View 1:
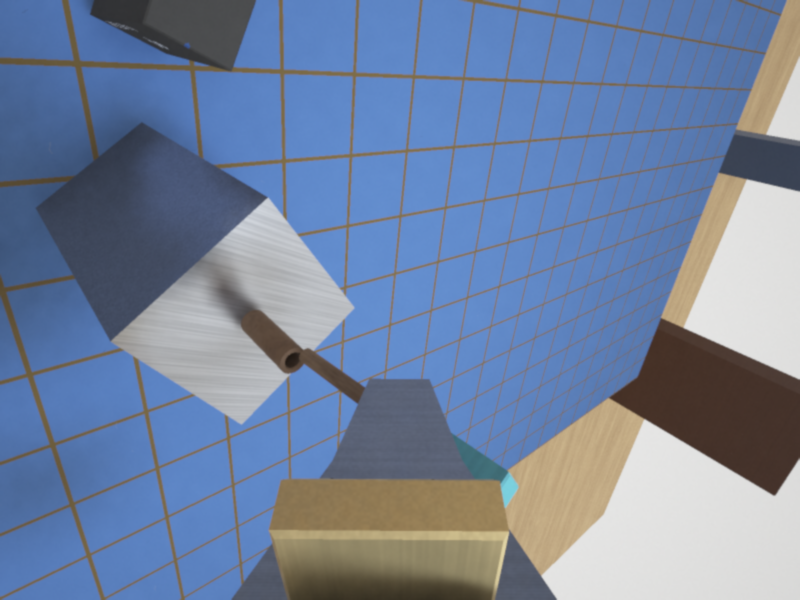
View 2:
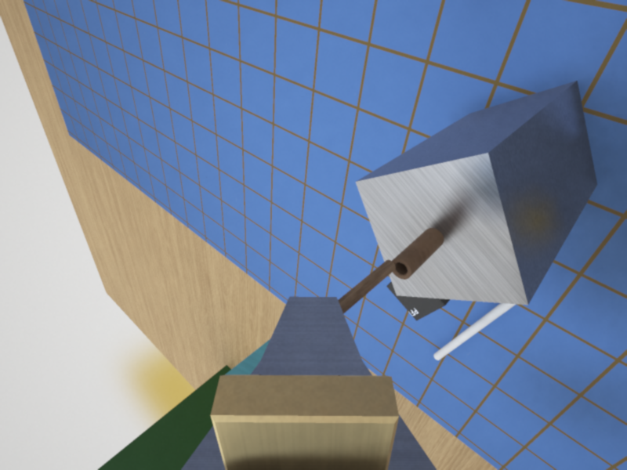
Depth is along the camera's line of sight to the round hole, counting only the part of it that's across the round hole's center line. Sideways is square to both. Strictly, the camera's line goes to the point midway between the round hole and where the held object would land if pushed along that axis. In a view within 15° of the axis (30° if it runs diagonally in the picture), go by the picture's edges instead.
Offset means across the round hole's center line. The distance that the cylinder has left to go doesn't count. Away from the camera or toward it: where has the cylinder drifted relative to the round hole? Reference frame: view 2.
Away from it
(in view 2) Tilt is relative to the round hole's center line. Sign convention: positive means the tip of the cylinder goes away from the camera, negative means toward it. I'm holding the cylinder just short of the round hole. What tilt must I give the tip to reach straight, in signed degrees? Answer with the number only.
4.7
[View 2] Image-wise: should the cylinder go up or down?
Down
